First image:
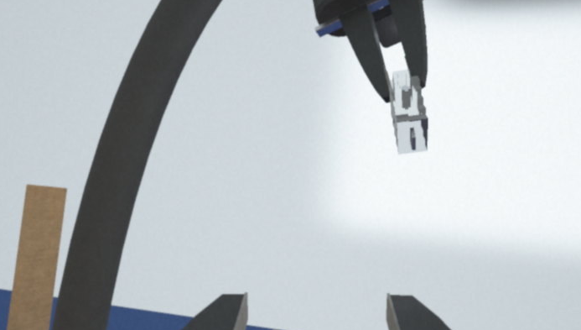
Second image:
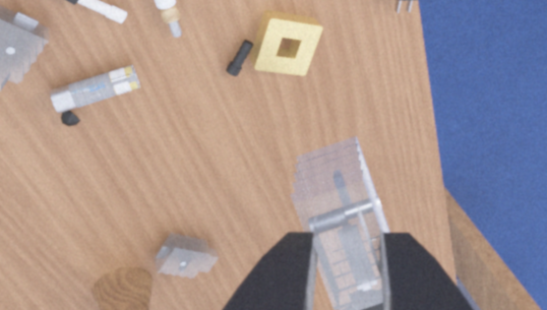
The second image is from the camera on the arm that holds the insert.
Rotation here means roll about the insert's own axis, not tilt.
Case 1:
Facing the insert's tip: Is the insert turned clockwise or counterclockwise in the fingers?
Clockwise
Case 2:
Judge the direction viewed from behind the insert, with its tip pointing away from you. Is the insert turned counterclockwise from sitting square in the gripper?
Yes
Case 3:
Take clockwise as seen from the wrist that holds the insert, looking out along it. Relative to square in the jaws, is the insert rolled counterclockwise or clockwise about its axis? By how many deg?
19° counterclockwise
